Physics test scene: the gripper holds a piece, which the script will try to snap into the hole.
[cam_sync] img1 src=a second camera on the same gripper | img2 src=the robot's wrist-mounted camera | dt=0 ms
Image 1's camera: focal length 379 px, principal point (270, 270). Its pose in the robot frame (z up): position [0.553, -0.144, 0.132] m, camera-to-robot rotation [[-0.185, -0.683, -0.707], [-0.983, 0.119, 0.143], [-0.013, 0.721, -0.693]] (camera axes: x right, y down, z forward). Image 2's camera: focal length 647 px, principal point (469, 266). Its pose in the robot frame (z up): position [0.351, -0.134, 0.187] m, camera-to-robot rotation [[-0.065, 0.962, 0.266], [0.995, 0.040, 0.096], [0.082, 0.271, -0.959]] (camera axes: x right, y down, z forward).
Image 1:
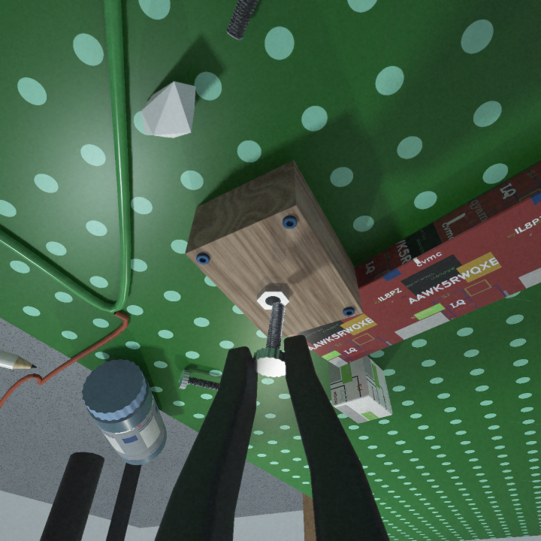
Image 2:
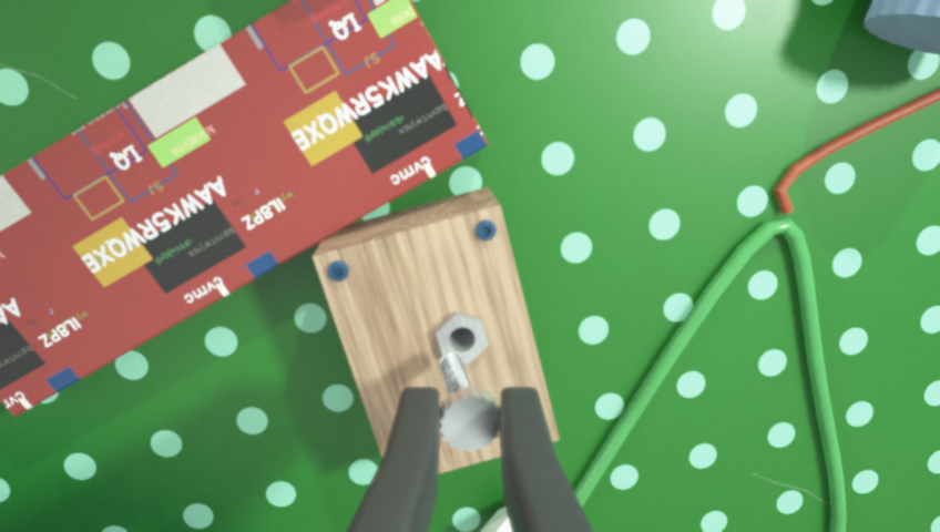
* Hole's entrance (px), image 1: (273, 301)
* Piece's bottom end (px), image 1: (278, 306)
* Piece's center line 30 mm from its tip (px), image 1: (270, 365)
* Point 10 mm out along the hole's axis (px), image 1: (272, 318)
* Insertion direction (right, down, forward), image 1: [0.01, -0.72, 0.69]
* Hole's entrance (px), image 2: (462, 339)
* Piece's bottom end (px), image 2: (450, 362)
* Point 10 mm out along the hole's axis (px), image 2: (464, 354)
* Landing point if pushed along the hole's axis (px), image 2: (449, 352)
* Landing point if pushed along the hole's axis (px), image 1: (278, 294)
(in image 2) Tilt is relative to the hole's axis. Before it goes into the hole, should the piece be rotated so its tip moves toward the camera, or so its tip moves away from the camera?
It should be rotated so its tip moves away from the camera.
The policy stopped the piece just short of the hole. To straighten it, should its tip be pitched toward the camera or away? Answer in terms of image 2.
Its tip should be pitched away from the camera.
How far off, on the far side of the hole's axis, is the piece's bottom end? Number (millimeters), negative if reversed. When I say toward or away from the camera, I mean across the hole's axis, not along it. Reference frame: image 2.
3
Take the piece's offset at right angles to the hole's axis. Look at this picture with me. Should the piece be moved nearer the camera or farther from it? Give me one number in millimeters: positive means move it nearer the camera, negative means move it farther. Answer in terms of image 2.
+3 mm
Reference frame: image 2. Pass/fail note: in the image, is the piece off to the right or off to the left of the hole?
Off to the left
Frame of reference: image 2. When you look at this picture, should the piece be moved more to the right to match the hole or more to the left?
right
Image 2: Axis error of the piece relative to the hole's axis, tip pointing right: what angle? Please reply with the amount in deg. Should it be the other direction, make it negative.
-5
